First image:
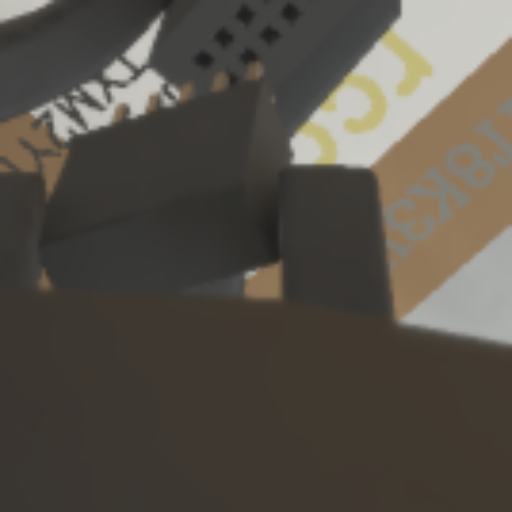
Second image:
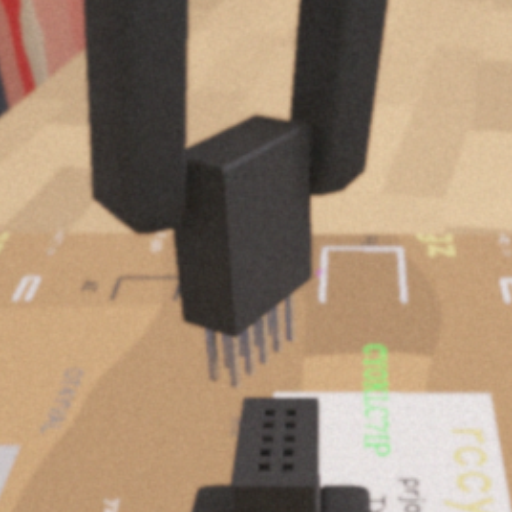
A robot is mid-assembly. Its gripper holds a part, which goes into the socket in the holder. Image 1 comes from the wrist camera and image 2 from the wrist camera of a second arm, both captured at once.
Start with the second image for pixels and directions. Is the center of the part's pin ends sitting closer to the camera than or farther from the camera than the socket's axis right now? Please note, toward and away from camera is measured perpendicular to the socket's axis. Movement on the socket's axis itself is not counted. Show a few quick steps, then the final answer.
The second image: tip at (254, 358), socket at (277, 438)
The first image: tip at (196, 103), socket at (256, 25)
Let g be the gap along the axis, d the offset away from the second image's camera, and s the offset to the right in the second image
s ≈ -2.1 mm
In the second image it looks 8.2 mm out along the axis: 0.8 g + 0.59 d + 0.01 s = 8.2
In the first image it looks 6.4 mm out along the axis: 0.38 g - 0.85 d + 0.36 s = 6.4
Solving: g = 12.4 mm, d = -2.9 mm
=> closer
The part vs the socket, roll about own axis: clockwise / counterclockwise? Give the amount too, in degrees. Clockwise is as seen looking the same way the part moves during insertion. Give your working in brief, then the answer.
Across its tip, its midline runs from (240, 354) to (267, 362)
Matched to the socket, that would run from (237, 358) to (270, 358)
So it's rolled about 29° clockwise
=> clockwise, 29°
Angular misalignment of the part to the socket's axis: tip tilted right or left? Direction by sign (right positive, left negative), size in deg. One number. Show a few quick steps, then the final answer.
Tip at (254, 358)
20 mm back along its center line: (242, 166)
If it were straight, that would be at (242, 166)
The difference has a component of 0.0 px left
At about 11.23 px/mm, that's 0.0 / 11.23 = 0.0 mm
Its back end leans asin(0.0 / 20) = 0° that way
=> 0
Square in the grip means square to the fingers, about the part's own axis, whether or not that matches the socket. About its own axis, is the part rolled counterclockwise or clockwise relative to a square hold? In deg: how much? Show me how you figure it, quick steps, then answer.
Across its tip, its midline runs from (240, 354) to (267, 362)
Square in the fingers, that would run from (244, 352) to (263, 365)
So it's rolled about 19° counterclockwise
=> counterclockwise, 19°
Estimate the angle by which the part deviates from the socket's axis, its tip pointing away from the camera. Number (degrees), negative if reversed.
0
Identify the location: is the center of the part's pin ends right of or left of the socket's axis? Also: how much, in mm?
left, 2.1 mm
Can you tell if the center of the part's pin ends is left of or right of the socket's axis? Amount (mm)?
left, 2.1 mm
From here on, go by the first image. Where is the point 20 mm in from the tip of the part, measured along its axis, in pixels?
(159, 235)
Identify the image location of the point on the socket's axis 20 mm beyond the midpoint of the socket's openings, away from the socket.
(232, 135)
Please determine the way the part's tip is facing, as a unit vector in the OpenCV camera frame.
[0.01, -0.39, 0.92]
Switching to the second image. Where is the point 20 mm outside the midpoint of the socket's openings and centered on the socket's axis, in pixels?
(270, 277)
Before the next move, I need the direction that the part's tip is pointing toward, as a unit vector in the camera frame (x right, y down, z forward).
[0.00, 0.81, 0.58]
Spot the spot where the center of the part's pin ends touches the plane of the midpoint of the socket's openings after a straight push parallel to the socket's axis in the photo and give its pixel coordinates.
(259, 454)
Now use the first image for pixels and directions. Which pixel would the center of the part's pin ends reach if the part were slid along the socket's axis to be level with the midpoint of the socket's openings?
(214, 38)
